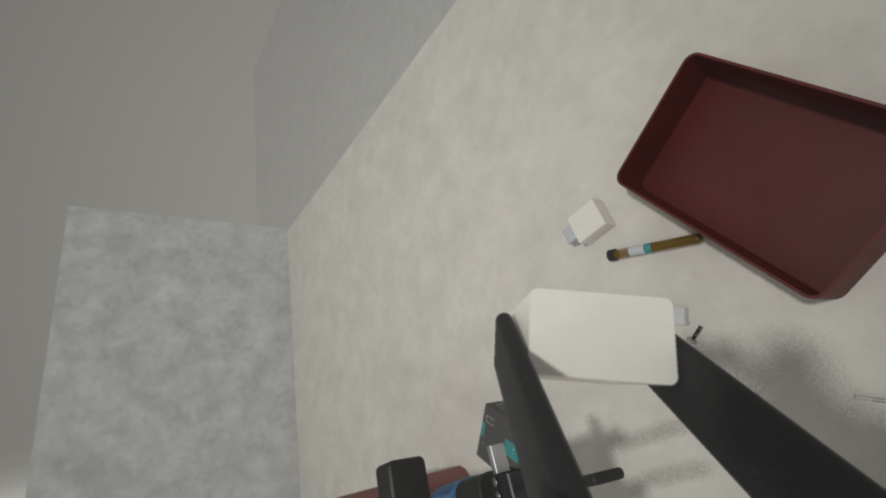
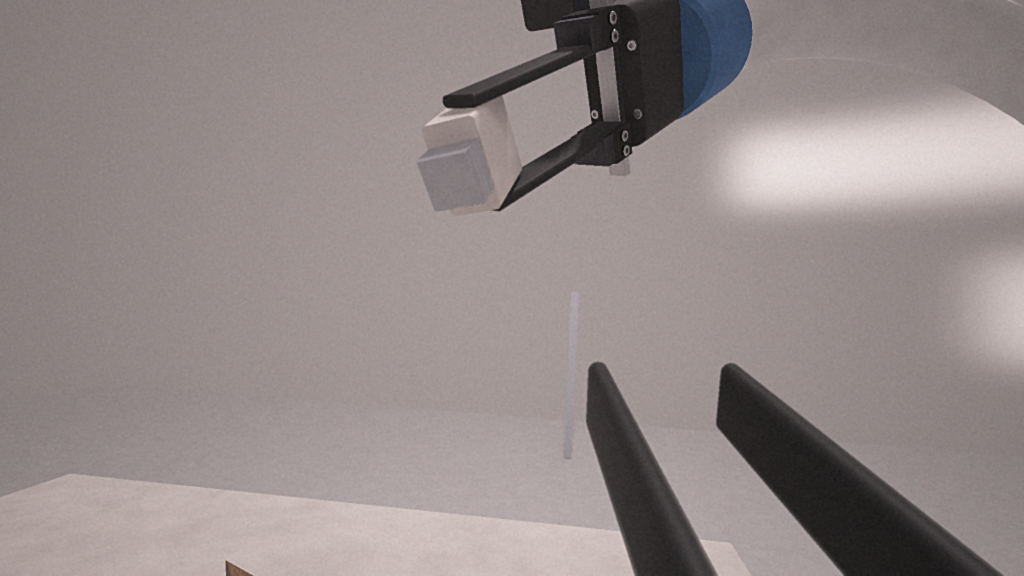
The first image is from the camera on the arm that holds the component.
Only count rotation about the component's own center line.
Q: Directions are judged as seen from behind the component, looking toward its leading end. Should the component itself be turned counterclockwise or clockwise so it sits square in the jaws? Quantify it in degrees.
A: 4 deg counterclockwise

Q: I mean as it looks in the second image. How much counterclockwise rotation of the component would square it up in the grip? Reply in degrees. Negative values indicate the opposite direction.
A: -4

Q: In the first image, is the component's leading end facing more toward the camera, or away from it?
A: away

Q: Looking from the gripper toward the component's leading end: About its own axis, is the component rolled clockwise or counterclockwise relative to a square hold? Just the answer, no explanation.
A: clockwise

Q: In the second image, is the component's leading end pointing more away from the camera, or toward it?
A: toward
